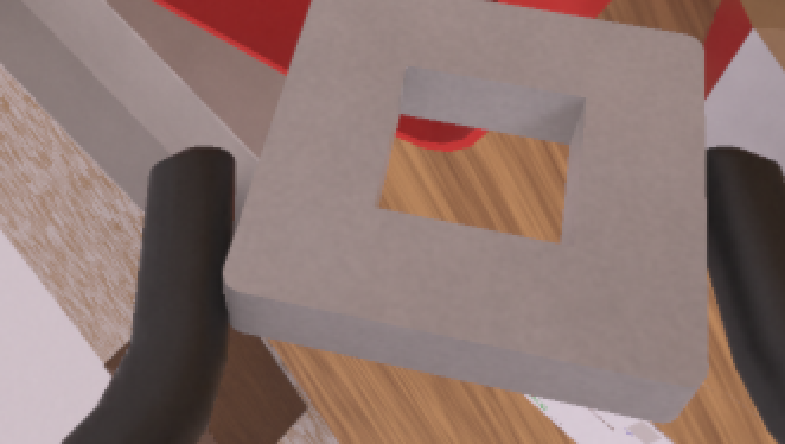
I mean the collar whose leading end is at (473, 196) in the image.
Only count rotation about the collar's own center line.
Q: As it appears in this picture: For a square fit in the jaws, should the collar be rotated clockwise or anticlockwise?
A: Anticlockwise

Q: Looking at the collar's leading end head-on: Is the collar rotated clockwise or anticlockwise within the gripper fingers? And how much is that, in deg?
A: 13° anticlockwise

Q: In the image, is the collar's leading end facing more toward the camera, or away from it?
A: Away

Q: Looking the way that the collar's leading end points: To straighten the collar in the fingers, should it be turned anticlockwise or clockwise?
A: Anticlockwise
